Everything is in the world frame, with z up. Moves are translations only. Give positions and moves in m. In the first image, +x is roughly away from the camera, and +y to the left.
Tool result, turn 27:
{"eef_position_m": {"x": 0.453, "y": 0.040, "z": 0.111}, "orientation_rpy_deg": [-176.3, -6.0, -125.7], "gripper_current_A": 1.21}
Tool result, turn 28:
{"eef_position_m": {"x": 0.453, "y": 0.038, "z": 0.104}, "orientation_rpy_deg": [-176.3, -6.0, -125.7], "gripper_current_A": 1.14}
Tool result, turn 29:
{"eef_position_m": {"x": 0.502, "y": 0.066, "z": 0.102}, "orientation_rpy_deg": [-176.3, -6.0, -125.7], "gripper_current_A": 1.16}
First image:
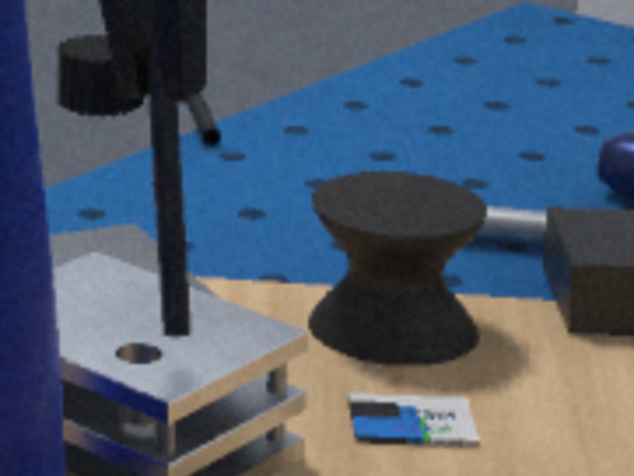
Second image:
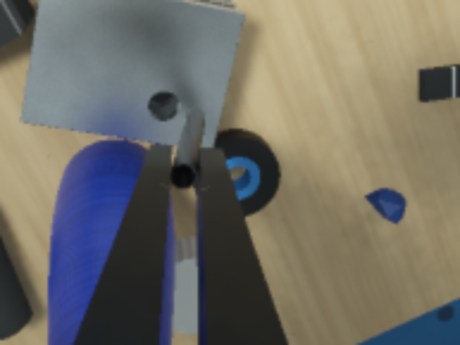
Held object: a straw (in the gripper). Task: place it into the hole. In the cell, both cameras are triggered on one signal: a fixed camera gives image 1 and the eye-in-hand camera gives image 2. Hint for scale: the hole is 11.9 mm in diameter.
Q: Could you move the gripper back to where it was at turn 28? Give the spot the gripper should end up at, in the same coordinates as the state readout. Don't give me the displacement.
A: {"x": 0.453, "y": 0.038, "z": 0.104}

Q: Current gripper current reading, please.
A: 1.16 A
